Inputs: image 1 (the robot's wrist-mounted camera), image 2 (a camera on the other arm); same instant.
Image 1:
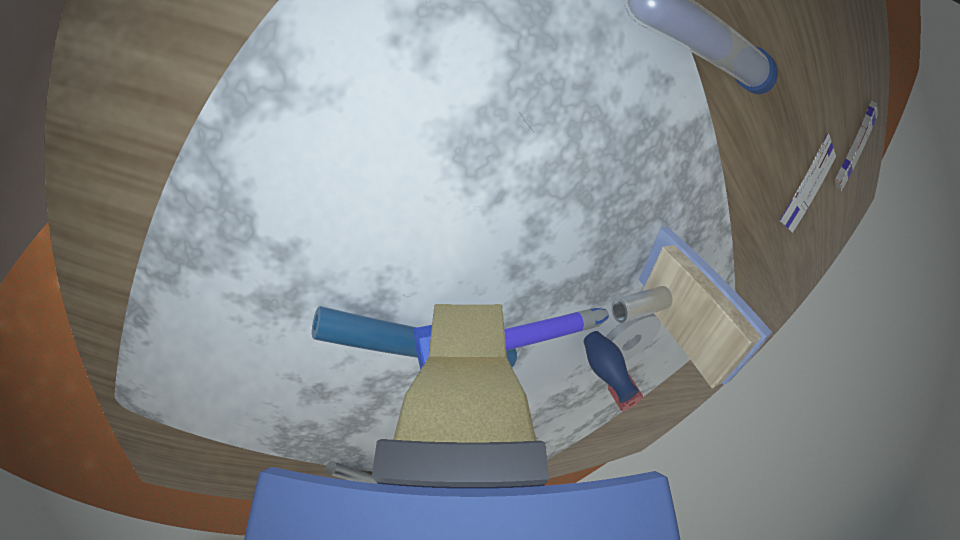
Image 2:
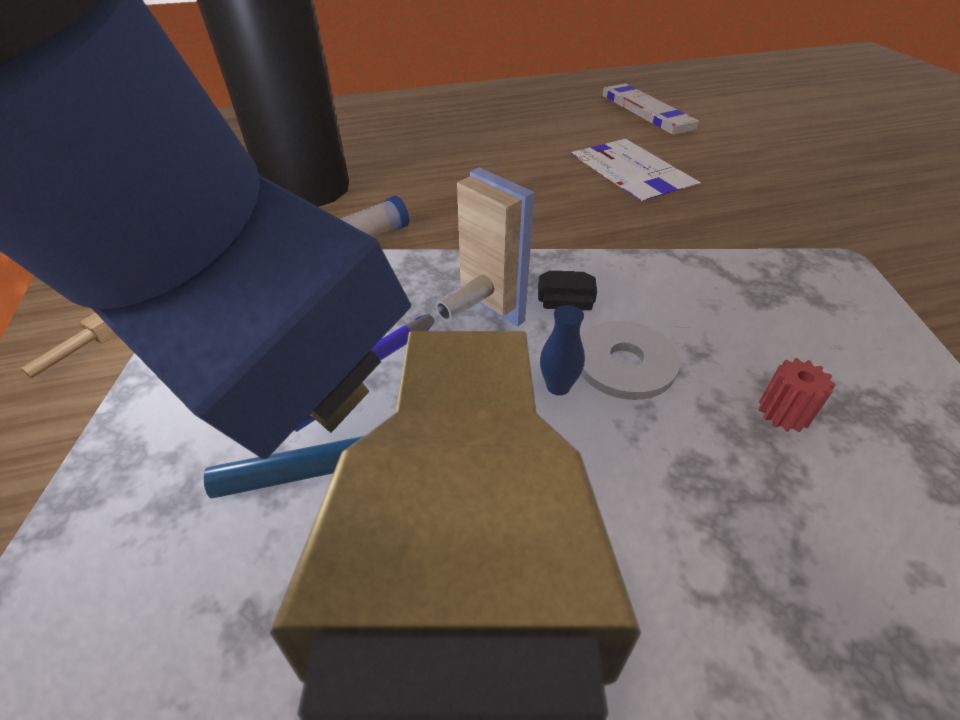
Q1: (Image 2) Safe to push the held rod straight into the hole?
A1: Yes. It's lined up and straight, so guide it straight in.
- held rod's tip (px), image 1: [605, 314]
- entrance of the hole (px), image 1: [619, 310]
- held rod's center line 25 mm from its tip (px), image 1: [553, 328]
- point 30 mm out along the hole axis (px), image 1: [559, 326]
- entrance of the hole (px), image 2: [443, 311]
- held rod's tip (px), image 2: [431, 318]
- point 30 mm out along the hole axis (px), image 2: [392, 342]
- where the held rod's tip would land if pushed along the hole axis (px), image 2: [443, 311]
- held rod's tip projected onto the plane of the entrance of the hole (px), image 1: [619, 310]
